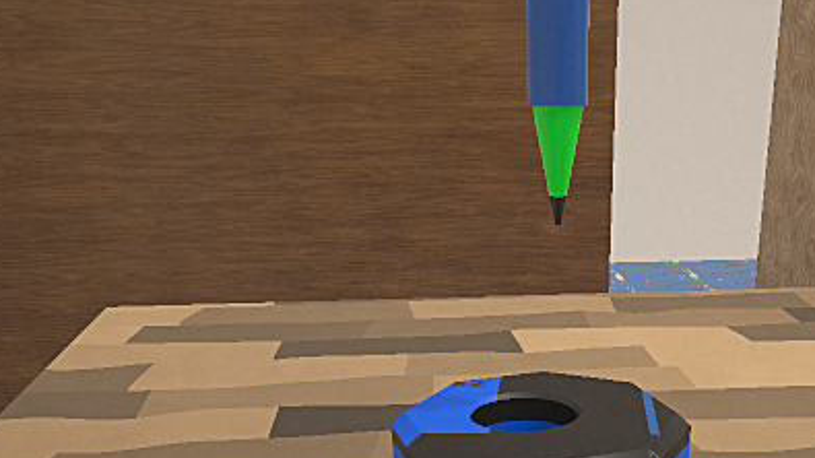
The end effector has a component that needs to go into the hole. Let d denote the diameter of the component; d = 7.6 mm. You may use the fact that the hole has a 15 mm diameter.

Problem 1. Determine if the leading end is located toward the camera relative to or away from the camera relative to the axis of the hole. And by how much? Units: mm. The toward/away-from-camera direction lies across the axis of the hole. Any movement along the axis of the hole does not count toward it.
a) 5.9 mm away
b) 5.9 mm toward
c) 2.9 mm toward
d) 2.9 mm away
d

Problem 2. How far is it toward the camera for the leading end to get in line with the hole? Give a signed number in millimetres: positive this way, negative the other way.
2.9
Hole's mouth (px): [523, 410]
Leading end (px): [557, 224]
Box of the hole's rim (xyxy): [470, 393, 576, 429]
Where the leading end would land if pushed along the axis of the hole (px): [558, 403]
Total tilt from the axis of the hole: 1 degree
